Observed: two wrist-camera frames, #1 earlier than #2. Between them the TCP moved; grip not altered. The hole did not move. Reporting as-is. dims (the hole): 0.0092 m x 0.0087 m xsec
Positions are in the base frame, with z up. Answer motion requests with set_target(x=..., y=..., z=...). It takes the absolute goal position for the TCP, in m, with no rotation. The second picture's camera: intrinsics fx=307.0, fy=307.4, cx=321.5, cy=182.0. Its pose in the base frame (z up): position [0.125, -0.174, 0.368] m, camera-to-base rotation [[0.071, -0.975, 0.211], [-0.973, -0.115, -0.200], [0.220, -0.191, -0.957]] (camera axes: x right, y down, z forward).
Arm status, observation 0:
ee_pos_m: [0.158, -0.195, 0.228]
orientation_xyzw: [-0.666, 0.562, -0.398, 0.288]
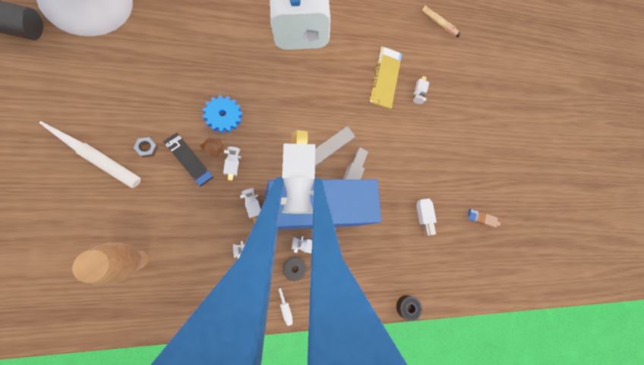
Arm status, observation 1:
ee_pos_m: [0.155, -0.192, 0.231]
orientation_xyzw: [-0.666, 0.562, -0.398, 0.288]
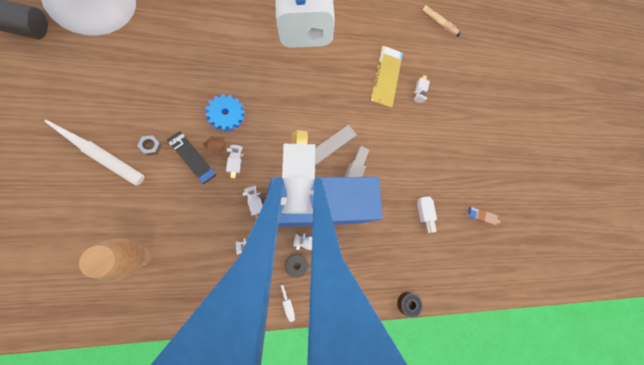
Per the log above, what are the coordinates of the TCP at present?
[0.155, -0.192, 0.231]

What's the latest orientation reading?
[-0.666, 0.562, -0.398, 0.288]
